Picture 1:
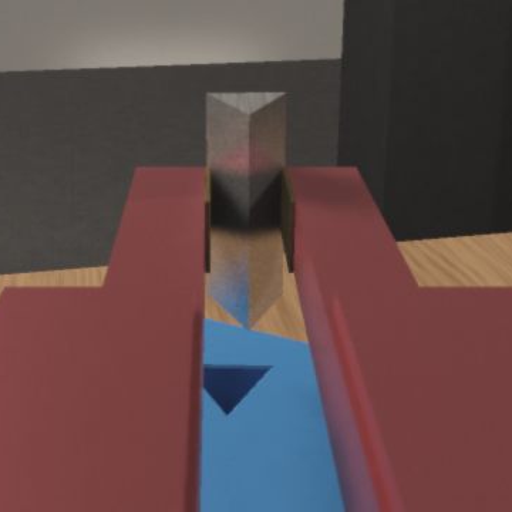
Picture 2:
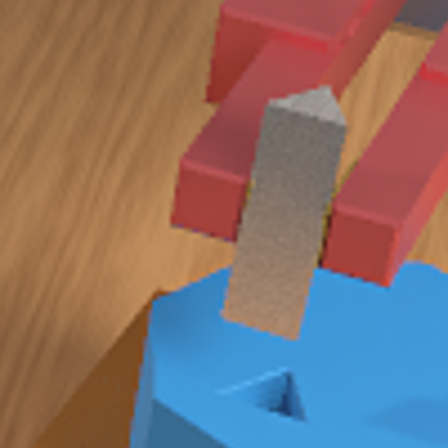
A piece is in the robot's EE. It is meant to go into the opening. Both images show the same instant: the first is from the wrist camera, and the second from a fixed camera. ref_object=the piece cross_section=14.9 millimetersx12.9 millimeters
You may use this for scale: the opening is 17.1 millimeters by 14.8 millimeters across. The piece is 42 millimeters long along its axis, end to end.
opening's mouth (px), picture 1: (228, 381)
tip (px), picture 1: (246, 305)
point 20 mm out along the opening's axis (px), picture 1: (228, 290)
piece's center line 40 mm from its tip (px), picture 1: (247, 111)
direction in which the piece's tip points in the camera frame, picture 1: [0.01, 0.96, 0.28]
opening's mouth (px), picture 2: (271, 393)
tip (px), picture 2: (266, 319)
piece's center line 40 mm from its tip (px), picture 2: (311, 117)
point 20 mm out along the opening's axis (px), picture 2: (290, 302)
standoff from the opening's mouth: 15.9 mm
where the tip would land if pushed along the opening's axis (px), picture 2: (251, 391)
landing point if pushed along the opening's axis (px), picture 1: (245, 377)

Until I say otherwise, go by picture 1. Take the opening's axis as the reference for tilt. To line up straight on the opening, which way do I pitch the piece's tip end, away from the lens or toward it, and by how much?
Toward the lens, 2°

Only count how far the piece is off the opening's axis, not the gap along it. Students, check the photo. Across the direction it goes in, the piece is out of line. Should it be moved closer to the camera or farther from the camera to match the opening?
Closer

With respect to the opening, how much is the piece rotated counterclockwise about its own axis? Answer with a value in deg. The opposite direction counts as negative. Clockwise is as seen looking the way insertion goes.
2

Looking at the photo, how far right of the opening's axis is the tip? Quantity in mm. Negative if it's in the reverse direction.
3.5

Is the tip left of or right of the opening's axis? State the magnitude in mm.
right, 3.5 mm
